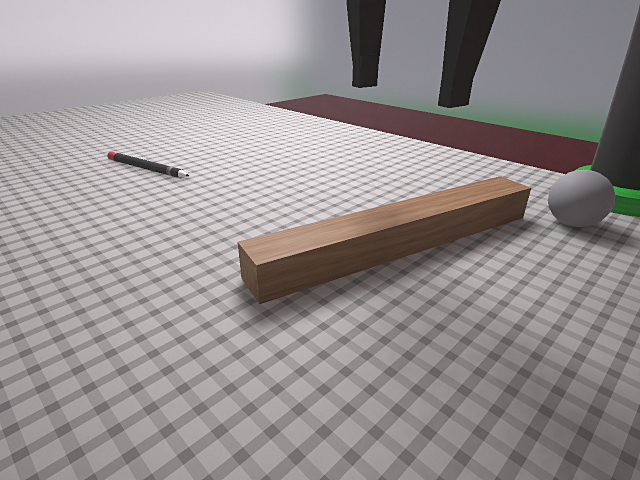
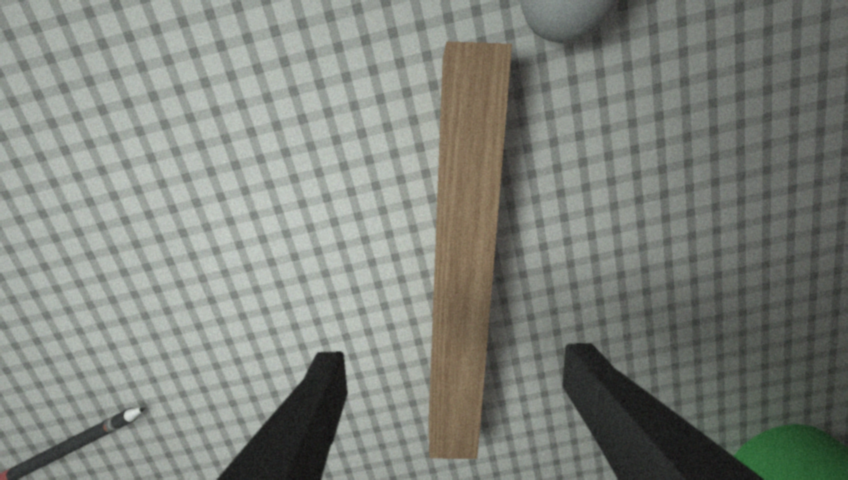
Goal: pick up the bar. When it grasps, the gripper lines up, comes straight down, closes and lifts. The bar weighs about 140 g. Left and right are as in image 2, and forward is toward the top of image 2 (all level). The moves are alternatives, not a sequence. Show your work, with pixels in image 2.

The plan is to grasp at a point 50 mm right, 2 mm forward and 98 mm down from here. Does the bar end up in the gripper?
Open fingertips: [457, 272] and [577, 268]
Their height above the table: 13 mm
Way in: a finger hits the bar at [457, 267].
Answer: No.

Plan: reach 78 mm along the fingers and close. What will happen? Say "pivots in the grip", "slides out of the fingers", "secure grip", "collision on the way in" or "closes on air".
Open fingertips: [374, 288] and [507, 283]
Their height above the table: 33 mm
Way in: clear.
Between the pads: nothing. They close 4 mm short of it.
Answer: closes on air

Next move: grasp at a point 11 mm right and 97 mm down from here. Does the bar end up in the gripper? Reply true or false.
Open fingertips: [395, 276] and [516, 272]
Their height above the table: 15 mm
Way in: clear.
The fingers overlap it by 15 mm from their tips.
Width at the pads: 32 mm
Once gripped, the pads press on it head-on.
Weight: about 140 g
Center of mass: [461, 274], 1 mm horizontally from the middle of where it's gripped
The pads can hold that.
Answer: true

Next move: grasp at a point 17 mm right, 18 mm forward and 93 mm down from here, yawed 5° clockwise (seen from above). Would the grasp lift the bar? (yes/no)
Open fingertips: [404, 245] and [530, 250]
Their height above the table: 18 mm
Way in: clear.
The fingers overlap it by 11 mm from their tips.
Width at the pads: 32 mm
Once gripped, the pads press on it head-on.
Weight: about 140 g
Center of mass: [461, 274], 18 mm horizontally from the middle of where it's gripped
The pads can hold that.
Answer: yes
